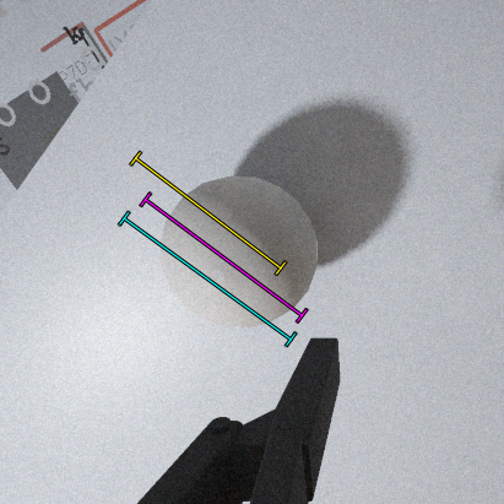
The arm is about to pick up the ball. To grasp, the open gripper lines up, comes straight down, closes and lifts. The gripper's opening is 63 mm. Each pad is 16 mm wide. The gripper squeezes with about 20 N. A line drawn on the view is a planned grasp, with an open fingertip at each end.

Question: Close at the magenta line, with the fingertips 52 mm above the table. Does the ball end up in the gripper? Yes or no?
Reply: No
